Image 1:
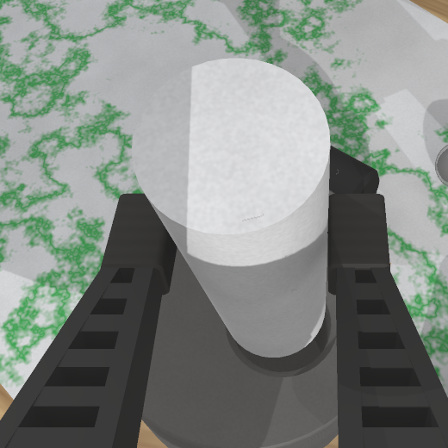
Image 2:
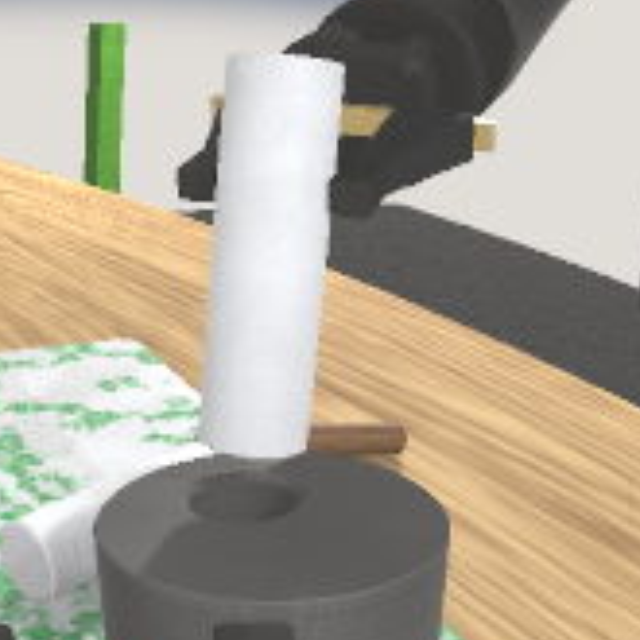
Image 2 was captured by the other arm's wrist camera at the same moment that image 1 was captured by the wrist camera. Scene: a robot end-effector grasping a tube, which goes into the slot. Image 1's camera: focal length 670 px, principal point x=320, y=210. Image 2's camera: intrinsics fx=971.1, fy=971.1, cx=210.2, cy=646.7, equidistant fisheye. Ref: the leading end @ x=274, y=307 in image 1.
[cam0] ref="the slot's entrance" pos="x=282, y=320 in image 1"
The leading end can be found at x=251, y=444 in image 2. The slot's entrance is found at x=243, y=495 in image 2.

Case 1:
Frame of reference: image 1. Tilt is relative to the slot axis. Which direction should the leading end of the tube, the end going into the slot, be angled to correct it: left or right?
left

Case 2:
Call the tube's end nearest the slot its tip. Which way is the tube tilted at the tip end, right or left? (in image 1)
Right

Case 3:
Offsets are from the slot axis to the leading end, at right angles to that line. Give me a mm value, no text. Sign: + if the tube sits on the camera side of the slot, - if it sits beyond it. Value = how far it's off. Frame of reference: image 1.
0.9

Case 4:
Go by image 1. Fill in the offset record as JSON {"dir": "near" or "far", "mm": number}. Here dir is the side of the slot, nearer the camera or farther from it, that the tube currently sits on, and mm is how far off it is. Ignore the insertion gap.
{"dir": "near", "mm": 0.9}

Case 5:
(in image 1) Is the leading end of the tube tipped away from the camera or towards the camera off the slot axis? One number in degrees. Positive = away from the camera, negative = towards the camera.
6

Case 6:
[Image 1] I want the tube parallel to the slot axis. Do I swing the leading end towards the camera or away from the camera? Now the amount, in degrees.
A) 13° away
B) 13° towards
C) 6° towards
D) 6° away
C

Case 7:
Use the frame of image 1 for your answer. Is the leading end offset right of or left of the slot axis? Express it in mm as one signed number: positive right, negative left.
-2.2

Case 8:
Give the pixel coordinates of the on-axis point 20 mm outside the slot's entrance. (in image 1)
x=283, y=296

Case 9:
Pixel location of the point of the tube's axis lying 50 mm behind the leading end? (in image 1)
x=259, y=248

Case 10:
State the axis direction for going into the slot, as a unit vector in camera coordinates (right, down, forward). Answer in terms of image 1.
[-0.07, 0.47, 0.88]

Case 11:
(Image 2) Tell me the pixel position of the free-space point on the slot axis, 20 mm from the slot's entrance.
x=242, y=422

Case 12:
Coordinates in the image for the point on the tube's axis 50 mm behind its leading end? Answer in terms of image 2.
x=269, y=249

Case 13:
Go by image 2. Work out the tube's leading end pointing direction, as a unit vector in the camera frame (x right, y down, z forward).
[-0.07, 0.88, 0.48]

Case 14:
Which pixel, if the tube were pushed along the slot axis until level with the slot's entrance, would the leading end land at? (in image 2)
x=252, y=495

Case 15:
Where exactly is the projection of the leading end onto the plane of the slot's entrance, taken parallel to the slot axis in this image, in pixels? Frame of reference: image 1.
x=274, y=323
